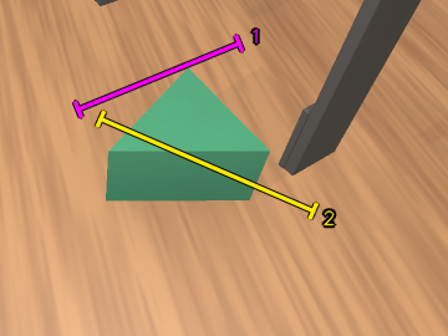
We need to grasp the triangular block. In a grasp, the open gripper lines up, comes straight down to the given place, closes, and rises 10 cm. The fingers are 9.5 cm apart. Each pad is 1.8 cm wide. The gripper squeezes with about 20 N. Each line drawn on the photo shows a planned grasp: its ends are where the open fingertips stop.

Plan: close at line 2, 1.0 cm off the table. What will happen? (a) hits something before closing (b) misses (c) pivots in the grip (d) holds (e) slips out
d
